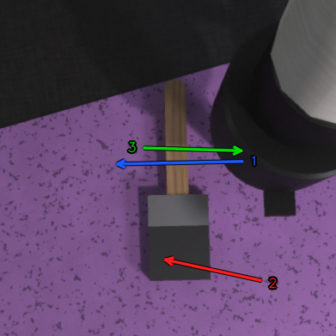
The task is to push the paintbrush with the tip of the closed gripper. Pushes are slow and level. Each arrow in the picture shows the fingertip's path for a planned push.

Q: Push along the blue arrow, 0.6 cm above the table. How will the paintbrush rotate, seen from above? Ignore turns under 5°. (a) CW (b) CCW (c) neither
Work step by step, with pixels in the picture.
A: The push goes from (242, 161) to (117, 164).
In the picture, it goes mostly left.
The center of mass is at (177, 200).
The push's line passes above the center of mass.
Pushing left, above the center of mass, turns it counterclockwise.
Answer: b
